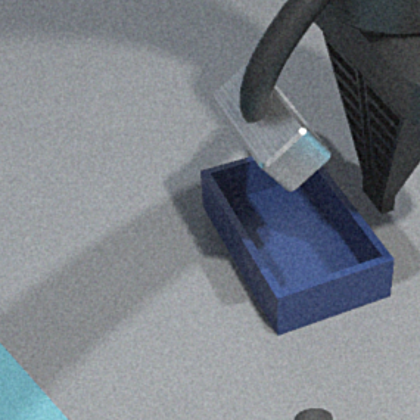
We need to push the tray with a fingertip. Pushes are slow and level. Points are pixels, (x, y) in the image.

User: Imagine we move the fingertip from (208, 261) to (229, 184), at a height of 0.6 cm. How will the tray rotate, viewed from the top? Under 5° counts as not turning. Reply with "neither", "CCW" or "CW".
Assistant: CW

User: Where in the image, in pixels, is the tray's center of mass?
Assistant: (291, 236)
